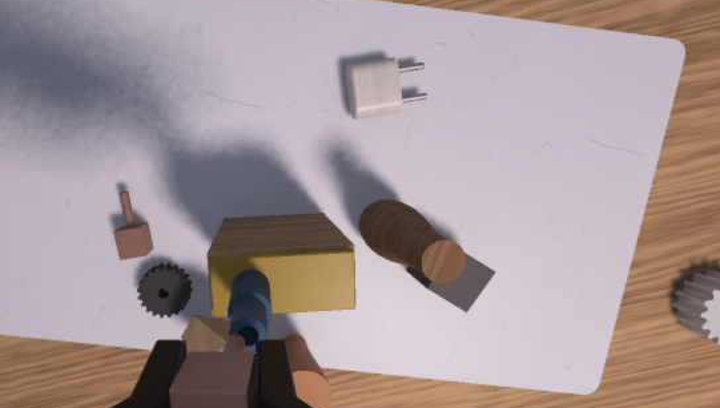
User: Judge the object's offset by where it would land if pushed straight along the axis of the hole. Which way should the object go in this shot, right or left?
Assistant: It should go right.
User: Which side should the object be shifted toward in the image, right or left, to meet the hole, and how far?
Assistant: Right, 4 mm
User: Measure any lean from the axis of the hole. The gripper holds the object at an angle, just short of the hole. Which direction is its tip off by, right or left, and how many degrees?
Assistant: Right, 5 degrees
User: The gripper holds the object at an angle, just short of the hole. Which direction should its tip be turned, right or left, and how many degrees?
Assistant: Left, 5 degrees
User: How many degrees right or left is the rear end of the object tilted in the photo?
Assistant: 5° left.
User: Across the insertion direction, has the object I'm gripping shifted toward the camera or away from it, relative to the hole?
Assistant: It has shifted away from the camera.
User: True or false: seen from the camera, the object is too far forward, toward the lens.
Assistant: False
